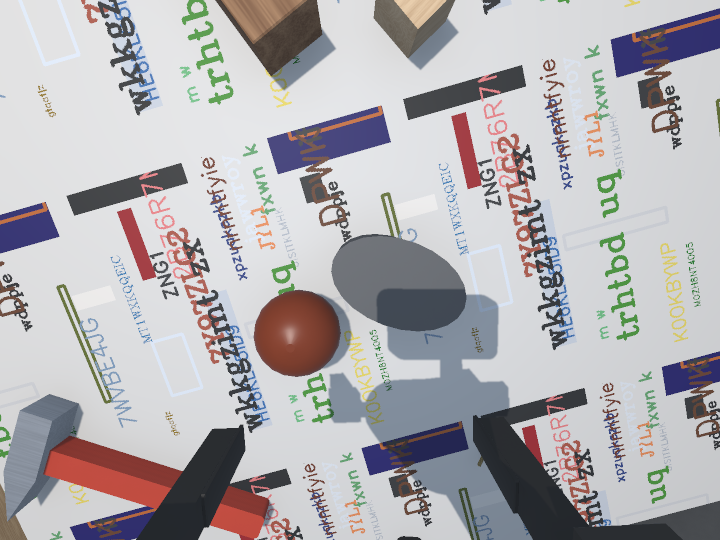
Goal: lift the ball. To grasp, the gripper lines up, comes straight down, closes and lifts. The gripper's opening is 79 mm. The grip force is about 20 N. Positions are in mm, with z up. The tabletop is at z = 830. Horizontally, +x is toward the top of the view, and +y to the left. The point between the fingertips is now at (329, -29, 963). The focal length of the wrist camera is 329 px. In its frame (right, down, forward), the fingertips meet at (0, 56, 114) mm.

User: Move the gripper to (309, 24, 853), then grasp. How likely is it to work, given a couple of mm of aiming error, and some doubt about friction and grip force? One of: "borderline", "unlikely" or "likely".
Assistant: unlikely

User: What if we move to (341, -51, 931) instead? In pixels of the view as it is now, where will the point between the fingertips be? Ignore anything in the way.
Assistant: (408, 361)

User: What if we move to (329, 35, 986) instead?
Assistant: (127, 489)
